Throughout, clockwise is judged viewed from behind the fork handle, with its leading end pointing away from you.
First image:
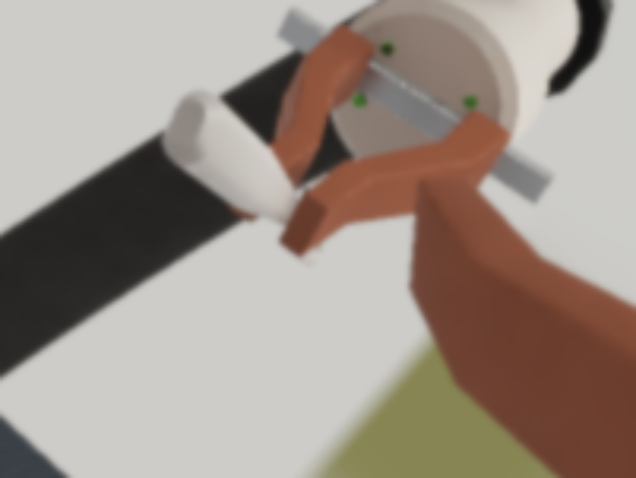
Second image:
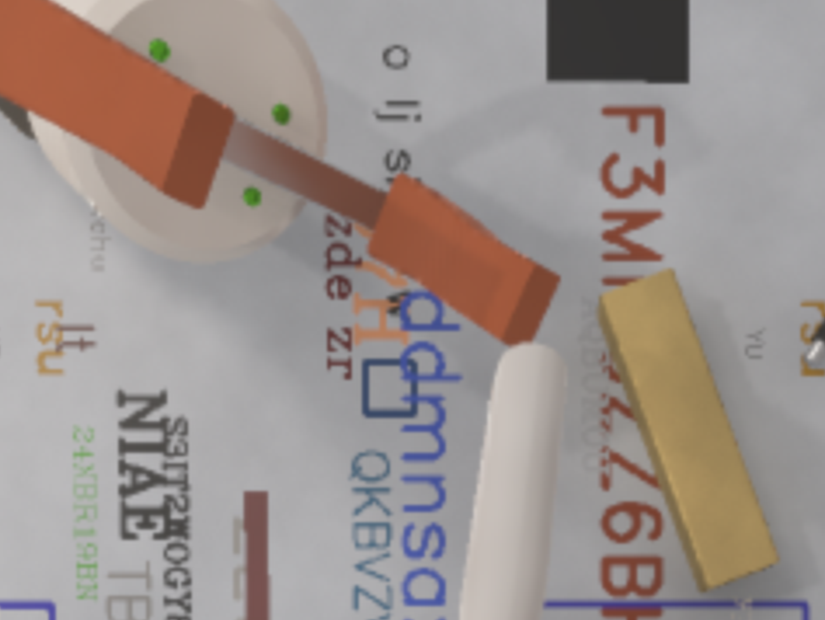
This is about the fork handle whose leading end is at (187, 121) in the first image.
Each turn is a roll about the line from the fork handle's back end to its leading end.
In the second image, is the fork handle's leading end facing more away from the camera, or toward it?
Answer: away
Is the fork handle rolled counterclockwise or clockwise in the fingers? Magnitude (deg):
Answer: clockwise, 13°
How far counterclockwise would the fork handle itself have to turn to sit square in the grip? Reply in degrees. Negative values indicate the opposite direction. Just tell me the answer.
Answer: 13
